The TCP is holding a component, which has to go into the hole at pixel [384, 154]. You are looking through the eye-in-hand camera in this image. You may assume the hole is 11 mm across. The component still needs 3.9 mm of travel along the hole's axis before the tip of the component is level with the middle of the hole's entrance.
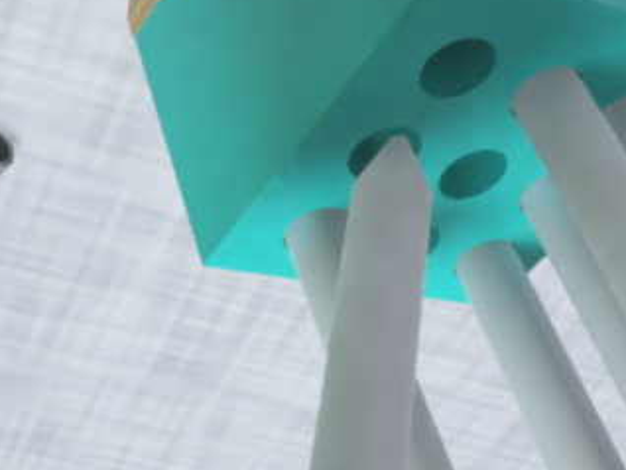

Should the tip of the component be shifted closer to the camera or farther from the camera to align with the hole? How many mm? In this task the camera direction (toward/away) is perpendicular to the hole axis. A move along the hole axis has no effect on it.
farther, 6.4 mm

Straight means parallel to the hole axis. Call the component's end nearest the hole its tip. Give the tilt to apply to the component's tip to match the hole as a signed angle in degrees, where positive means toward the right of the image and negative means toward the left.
-23°

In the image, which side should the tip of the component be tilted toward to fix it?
Left

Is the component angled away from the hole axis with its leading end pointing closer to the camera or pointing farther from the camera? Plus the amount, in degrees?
farther, 10°

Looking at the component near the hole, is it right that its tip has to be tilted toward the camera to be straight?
Yes

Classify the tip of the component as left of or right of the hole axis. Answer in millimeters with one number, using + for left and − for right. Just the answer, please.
-2.4

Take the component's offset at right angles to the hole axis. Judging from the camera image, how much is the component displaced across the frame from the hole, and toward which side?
2.4 mm toward the right

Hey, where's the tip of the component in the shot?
[398, 141]

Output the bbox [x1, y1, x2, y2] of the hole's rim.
[347, 127, 421, 180]

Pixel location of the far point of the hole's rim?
[394, 175]

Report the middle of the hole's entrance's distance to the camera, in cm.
16.9 cm

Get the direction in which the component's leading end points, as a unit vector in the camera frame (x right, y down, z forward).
[0.13, -0.73, 0.67]

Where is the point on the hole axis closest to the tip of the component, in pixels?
[394, 175]

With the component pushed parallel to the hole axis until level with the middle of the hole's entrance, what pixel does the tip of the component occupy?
[389, 121]
